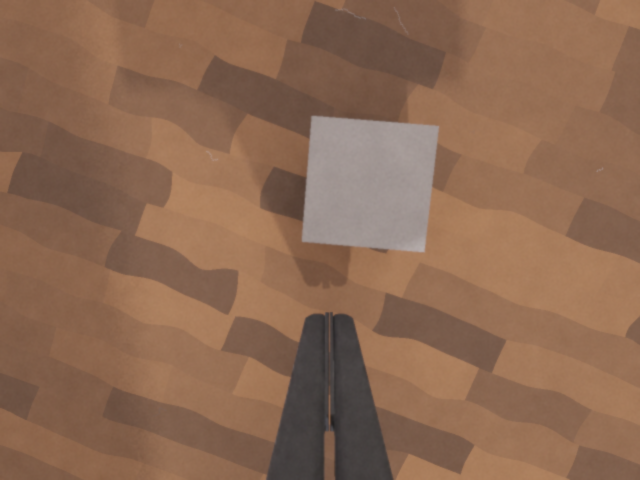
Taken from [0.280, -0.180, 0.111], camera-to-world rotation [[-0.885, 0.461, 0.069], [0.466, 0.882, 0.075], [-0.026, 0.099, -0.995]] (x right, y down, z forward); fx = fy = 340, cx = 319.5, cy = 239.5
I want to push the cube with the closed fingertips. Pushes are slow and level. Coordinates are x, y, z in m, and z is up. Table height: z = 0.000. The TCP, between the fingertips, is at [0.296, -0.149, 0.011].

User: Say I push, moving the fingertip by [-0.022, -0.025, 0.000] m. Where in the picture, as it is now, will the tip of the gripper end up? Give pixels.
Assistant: [355, 216]

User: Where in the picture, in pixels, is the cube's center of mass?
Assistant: [362, 188]

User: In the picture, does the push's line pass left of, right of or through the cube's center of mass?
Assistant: Through it

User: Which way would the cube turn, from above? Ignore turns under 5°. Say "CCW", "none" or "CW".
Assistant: none

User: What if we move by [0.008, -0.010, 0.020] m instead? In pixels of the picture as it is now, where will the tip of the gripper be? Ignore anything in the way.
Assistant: [279, 329]

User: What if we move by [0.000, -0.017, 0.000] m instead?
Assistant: [302, 272]
